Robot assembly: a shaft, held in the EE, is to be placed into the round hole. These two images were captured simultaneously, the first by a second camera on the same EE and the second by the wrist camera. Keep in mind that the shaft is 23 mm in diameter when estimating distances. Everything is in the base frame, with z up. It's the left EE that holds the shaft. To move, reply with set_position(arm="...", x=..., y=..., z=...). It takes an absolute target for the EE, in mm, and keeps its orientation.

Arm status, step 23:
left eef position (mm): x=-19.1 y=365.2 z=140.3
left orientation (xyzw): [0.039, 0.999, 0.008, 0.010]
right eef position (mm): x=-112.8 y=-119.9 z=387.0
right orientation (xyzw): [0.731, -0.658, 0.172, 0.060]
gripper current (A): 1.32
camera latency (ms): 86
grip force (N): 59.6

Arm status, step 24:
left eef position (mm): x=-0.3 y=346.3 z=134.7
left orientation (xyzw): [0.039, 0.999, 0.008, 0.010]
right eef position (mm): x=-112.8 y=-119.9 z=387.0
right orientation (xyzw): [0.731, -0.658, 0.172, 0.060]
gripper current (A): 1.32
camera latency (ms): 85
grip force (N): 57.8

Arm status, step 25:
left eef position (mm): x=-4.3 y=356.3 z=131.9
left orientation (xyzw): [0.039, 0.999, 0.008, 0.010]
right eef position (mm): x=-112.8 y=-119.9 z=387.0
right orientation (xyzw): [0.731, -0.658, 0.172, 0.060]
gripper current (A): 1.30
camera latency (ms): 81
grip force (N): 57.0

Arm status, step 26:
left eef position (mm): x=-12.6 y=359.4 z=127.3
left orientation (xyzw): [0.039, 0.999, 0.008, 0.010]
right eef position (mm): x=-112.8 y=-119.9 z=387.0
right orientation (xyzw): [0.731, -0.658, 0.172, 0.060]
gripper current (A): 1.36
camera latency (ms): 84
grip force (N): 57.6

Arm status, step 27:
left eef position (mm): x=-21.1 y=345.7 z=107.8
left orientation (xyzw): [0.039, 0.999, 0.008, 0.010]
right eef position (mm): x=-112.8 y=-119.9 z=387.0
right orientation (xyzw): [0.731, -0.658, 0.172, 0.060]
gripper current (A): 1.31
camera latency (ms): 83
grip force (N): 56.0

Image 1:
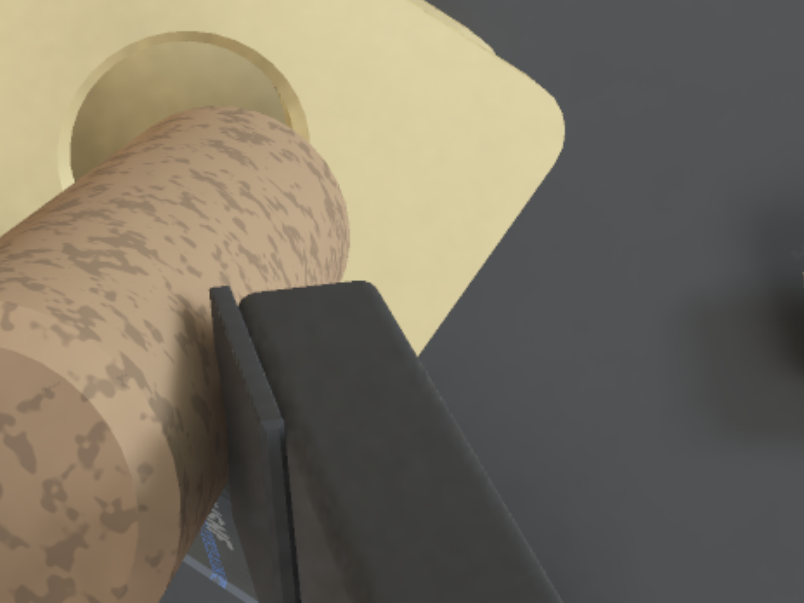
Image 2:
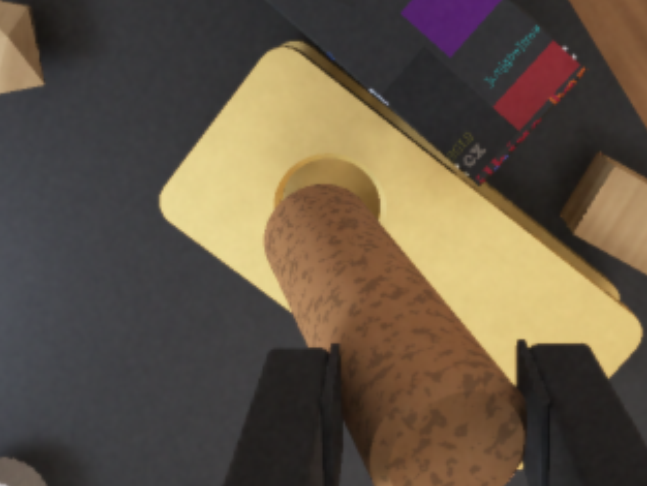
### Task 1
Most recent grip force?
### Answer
56.0 N
